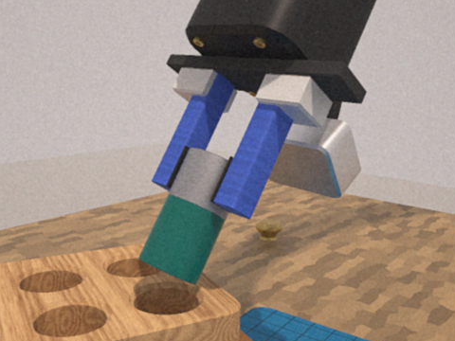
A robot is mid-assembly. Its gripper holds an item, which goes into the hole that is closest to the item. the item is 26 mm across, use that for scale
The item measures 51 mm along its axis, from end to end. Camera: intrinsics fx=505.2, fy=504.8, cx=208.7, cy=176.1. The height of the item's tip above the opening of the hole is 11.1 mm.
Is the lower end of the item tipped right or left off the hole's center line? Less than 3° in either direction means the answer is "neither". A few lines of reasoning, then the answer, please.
Lower end at (167, 271)
50 mm back along its center line: (217, 161)
If it were straight, that would be at (168, 149)
The difference has a component of 51.7 px right
At about 2.49 px/mm, that's 51.7 / 2.49 = 20.8 mm
Its rear end leans asin(20.8 / 50) = 25° that way, so its lower end points left
Answer: Left

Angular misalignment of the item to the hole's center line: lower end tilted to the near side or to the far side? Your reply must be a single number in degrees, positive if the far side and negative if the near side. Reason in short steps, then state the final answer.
If it were straight, the item would be seen about 67° from end-on
It's seen about 87° from end-on
Its rear end leans 87 - 67 = 20° to the far side, so its lower end points to the near side
Answer: -20
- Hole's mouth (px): (166, 297)
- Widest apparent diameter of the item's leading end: 64 px
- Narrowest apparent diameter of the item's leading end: 4 px
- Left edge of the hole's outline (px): (133, 297)
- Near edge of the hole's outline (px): (166, 312)
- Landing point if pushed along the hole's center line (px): (166, 297)
